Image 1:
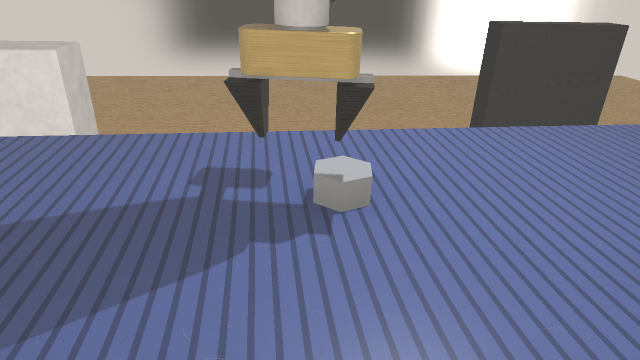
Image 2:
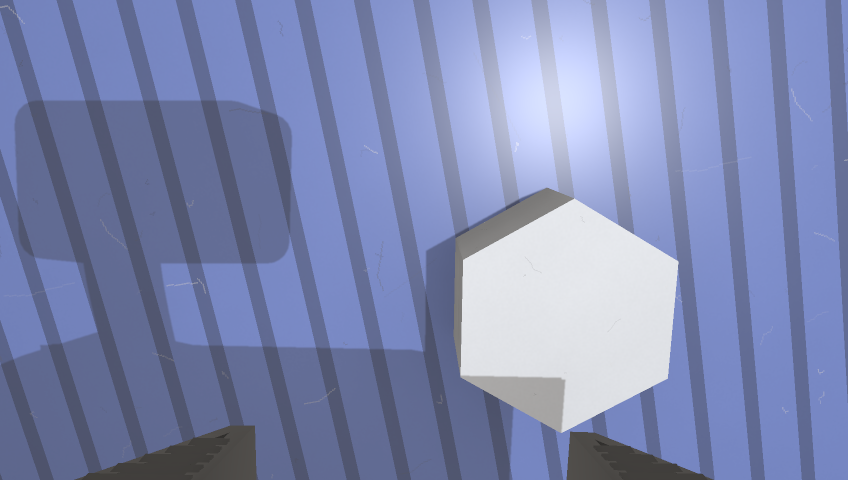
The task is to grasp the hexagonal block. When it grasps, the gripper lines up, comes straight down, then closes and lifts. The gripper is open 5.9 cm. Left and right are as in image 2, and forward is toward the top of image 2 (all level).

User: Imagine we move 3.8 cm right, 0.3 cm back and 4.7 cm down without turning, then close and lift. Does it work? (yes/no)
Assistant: yes

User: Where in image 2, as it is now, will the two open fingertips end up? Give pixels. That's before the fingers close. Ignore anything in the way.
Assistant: [444, 378] and [660, 382]

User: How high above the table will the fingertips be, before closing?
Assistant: 1.9 cm
